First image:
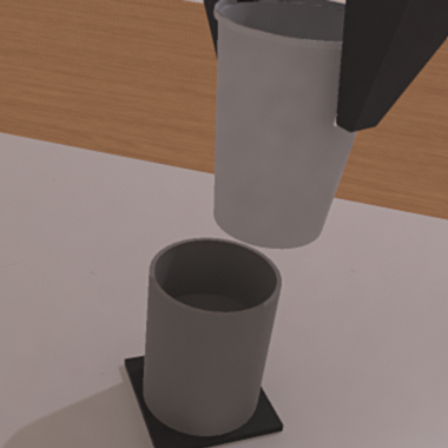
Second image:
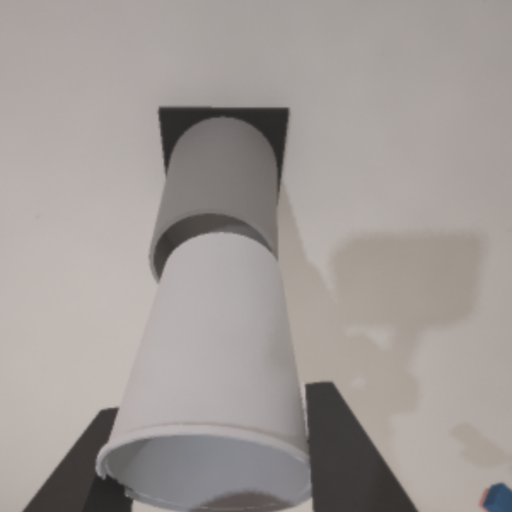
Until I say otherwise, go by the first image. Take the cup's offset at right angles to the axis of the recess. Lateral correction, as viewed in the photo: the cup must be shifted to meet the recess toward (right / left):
Left
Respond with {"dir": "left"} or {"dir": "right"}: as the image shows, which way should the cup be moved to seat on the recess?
{"dir": "left"}
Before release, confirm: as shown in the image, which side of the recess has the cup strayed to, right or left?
Right
